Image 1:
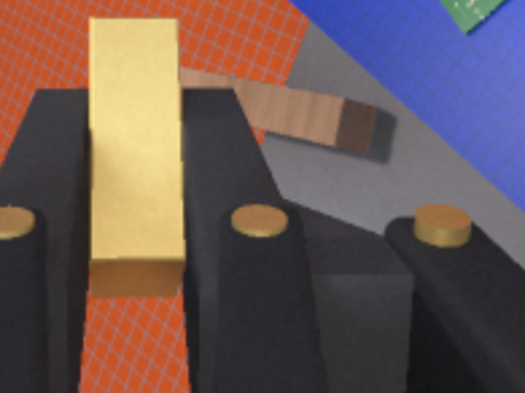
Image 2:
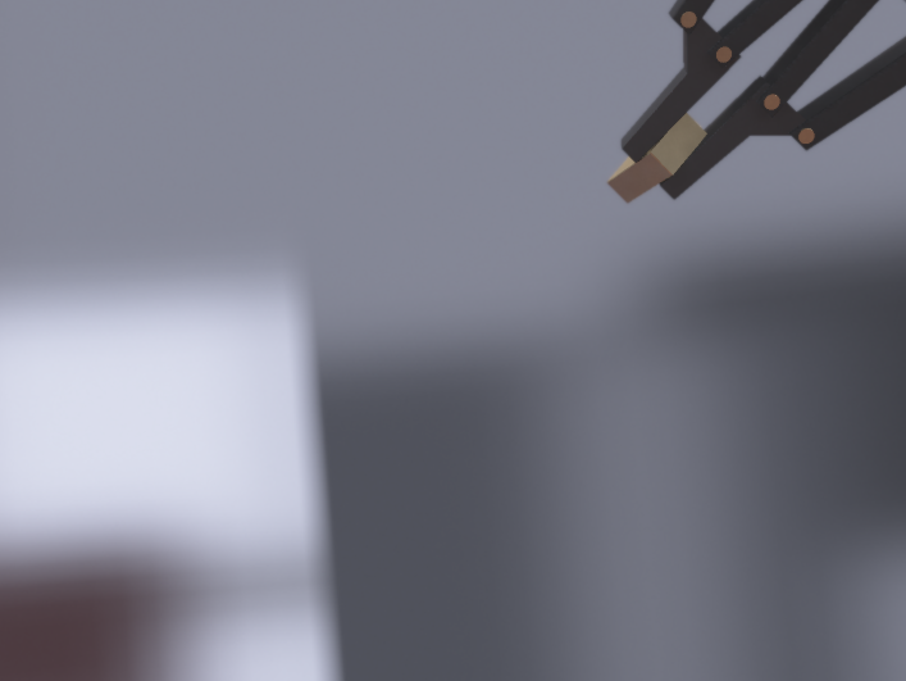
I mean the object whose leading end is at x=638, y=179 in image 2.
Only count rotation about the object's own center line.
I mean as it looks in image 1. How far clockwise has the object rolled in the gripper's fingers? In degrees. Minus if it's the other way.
-1

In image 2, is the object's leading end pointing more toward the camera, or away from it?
toward
